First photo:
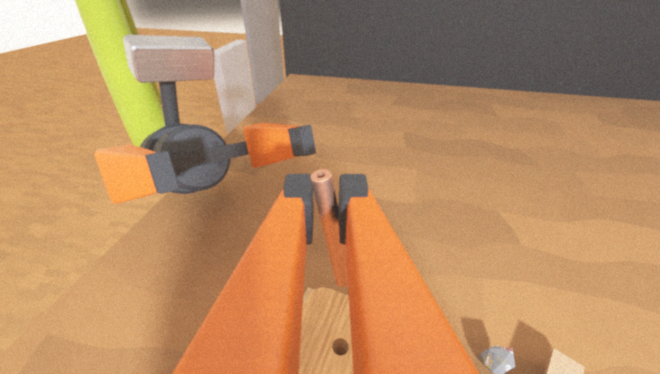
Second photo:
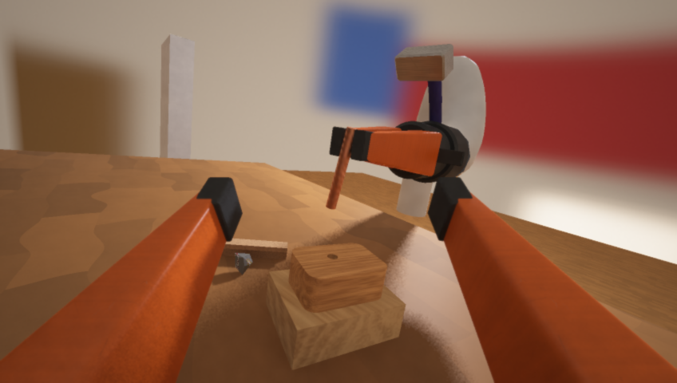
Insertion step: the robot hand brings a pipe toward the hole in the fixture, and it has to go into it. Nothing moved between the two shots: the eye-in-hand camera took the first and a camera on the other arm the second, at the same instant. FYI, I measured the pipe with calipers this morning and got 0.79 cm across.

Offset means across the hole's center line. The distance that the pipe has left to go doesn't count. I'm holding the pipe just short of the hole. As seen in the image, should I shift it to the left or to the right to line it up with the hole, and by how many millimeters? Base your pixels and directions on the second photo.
To the right, 7 mm

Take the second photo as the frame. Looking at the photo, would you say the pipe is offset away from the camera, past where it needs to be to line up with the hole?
No

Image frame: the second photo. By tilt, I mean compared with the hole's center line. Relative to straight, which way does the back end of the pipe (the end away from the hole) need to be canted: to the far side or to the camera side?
Far side

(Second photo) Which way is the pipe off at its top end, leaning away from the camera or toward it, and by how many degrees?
Toward the camera, 7°

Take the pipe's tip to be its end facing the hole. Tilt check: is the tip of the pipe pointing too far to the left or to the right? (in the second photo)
left

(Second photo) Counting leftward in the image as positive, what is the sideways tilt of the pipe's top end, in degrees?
-7°
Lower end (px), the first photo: (343, 279)
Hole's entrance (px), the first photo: (340, 346)
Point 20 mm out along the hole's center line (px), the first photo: (341, 328)
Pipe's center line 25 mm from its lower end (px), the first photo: (335, 244)
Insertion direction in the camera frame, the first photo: [-0.01, 0.79, 0.61]
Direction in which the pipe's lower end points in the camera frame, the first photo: [0.16, 0.79, 0.59]
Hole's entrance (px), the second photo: (332, 256)
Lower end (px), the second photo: (330, 207)
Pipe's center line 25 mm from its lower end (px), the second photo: (339, 176)
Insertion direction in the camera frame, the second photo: [-0.15, 0.97, 0.20]
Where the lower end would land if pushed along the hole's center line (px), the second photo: (323, 260)
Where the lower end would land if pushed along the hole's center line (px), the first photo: (340, 325)
